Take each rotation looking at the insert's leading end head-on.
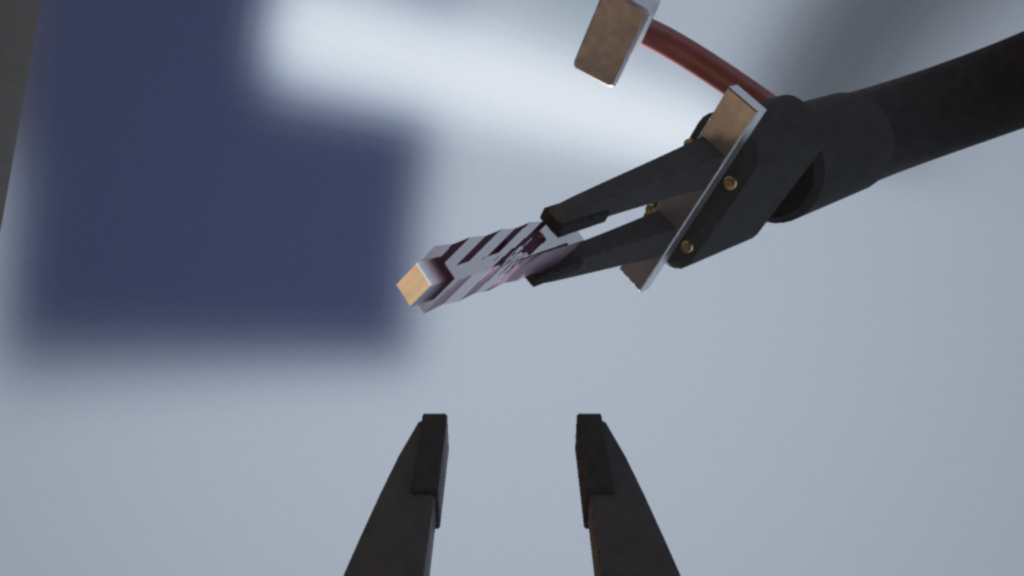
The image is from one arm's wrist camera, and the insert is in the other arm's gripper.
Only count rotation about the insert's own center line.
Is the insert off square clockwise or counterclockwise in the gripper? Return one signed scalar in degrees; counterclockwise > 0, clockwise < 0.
-14
